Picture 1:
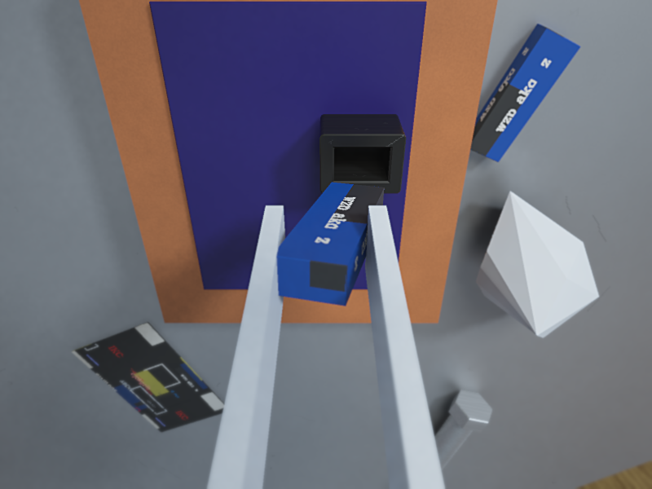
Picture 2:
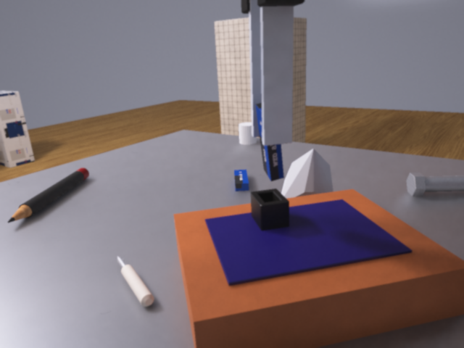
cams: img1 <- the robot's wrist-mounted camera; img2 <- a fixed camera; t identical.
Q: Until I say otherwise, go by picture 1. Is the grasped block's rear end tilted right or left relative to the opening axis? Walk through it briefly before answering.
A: Tip at [357, 199]
30 mm back along its center line: [332, 240]
If it were straight, that would be at [363, 260]
The difference has a component of 28.2 px left
At about 4.23 px/mm, that's 28.2 / 4.23 = 6.7 mm
Its rear end leans asin(6.7 / 30) = 13° that way, so its tip points right
=> Left

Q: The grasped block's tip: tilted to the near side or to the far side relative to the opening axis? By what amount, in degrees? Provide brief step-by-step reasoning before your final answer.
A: Tip at [357, 199]
30 mm back along its center line: [332, 240]
If it were straight, that would be at [363, 260]
The difference has a component of 20.5 px to the near side
At about 3.46 px/mm, that's 20.5 / 3.46 = 5.9 mm
Its rear end leans asin(5.9 / 30) = 11° that way, so its tip points to the far side
=> 11° to the far side

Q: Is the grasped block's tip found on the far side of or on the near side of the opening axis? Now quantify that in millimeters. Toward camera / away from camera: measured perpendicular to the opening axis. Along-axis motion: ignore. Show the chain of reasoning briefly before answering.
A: Picture 1: tip at [357, 199], opening at [361, 165]
Picture 2: tip at [273, 173], opening at [269, 196]
Let g be the gap along the axis, d the offset away from picture 1's camera, and s the offset to the right in picture 1
s ≈ -2.7 mm
In picture 1 it looks 9.5 mm out along the axis: 0.43 g + 0.9 d + 0.02 s = 9.5
In picture 2 it looks 15.3 mm out along the axis: 0.93 g + 0.17 d + 0.34 s = 15.3
Solving: g = 17.0 mm, d = 2.5 mm
=> 2.5 mm to the far side
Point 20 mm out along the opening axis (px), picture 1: [366, 195]
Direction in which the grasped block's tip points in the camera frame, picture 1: [0.25, -0.41, 0.88]
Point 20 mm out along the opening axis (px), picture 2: [268, 169]
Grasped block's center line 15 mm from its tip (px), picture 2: [271, 155]
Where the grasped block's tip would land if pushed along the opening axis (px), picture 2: [274, 197]
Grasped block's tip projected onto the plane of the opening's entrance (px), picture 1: [354, 173]

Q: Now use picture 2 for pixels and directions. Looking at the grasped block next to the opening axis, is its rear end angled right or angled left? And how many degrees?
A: 4° left

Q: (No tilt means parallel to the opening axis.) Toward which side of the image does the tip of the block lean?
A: Right
